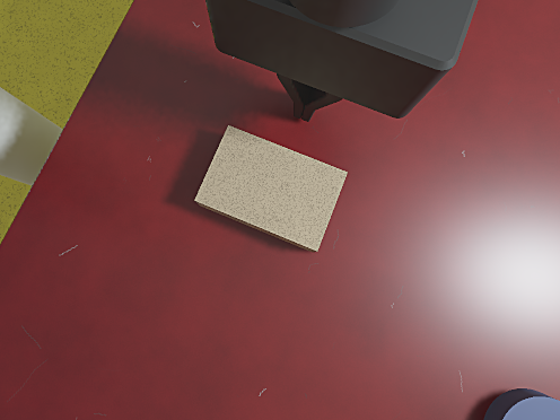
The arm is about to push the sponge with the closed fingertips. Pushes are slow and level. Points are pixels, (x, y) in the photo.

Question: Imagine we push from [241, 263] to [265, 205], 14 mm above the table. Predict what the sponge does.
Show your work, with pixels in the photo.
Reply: In the photo, it goes mostly up.
The center of mass is at [271, 189].
The push's line passes through the center of mass.
Pushing up, through the center of mass, slides it with almost no turn.
Answer: It slides along with almost no turn.
